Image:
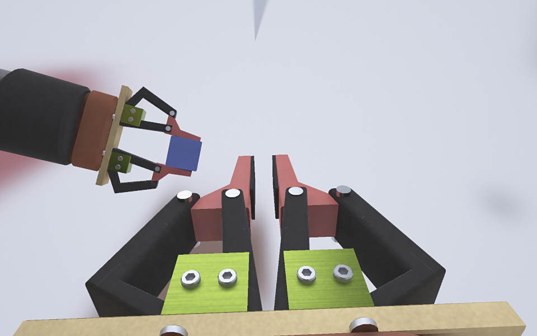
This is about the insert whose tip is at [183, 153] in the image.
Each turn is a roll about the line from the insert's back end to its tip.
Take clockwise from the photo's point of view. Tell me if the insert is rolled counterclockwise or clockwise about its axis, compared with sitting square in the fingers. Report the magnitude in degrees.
Counterclockwise, 4 degrees
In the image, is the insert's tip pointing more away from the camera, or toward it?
Toward
